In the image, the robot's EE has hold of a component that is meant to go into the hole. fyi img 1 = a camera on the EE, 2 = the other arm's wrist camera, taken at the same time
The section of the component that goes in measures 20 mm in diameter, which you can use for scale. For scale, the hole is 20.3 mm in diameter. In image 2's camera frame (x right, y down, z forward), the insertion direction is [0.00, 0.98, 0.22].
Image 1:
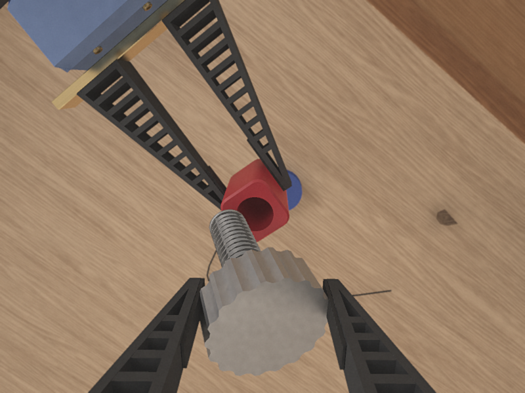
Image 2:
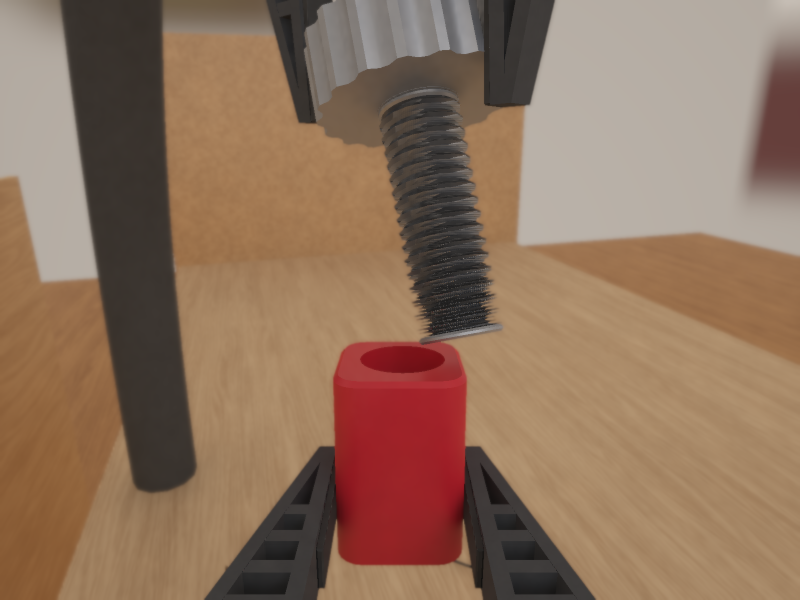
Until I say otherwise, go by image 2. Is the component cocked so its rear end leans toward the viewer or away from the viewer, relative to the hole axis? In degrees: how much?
away, 17°
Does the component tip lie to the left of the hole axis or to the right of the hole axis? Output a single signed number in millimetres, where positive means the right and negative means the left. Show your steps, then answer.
Tip at (461, 337), hole at (402, 358)
Gap along the axis ≈ 6.9 mm
Pushed straight in, it lands at (460, 366)
Its miss has a component of 58.5 px to the right
Scale that way ≈ 4.28 px/mm
Offset = 58.5 / 4.28 = 13.7 mm
Final answer: +13.7
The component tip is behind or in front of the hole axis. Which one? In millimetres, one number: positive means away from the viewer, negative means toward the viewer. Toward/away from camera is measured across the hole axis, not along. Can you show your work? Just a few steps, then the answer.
Image 2: tip at (461, 337), hole at (402, 358)
Image 1: tip at (227, 224), hole at (254, 214)
Let g be the gap along the axis, d the offset away from image 2's camera, and s the offset to the right in image 2
s ≈ 13.7 mm
In image 2 it looks 4.7 mm out along the axis: 0.95 g + 0.32 d - 0.02 s = 4.7
In image 1 it looks -13.9 mm across the axis (right is positive): 0.62 d - 0.79 s = -13.9
Solving: g = 6.9 mm, d = -5.0 mm
Final answer: -5.0
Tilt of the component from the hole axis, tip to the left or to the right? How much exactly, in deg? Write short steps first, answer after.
Tip at (461, 337)
50 mm back along its center line: (421, 127)
If it were straight, that would be at (467, 105)
The difference has a component of 44.3 px to the left
At about 4.56 px/mm, that's 44.3 / 4.56 = 9.7 mm
Its rear end leans asin(9.7 / 50) = 11° that way, so its tip points to the right
Final answer: right, 11°
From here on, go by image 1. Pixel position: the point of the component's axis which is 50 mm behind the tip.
(253, 288)
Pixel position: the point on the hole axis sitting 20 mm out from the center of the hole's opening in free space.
(253, 230)
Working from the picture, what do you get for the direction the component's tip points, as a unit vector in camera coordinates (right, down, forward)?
[-0.30, -0.46, 0.84]
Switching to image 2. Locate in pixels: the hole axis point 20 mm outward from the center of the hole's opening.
(402, 276)
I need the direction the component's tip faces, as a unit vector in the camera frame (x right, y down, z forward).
[0.18, 0.98, -0.09]
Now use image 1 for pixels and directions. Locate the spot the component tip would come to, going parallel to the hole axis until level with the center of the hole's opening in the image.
(228, 219)
